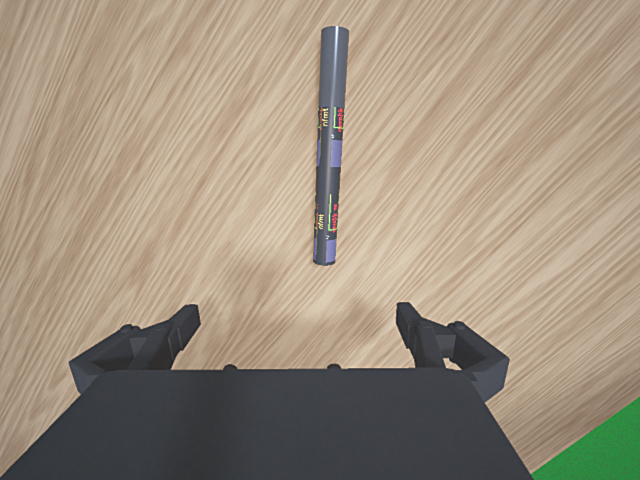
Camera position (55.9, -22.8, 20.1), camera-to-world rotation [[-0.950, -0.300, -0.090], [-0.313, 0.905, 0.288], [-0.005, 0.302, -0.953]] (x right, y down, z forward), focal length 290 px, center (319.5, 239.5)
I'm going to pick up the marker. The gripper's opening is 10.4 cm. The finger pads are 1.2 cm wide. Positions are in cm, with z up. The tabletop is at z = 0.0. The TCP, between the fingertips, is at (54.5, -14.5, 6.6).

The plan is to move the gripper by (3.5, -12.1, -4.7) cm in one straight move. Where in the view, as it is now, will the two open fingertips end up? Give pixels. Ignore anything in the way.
(212, 69) and (400, 66)

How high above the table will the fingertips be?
1.9 cm

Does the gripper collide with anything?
No.

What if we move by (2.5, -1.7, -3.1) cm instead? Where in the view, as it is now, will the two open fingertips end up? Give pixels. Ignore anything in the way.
(185, 252) and (356, 250)

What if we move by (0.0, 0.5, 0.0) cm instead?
(197, 322) and (392, 320)
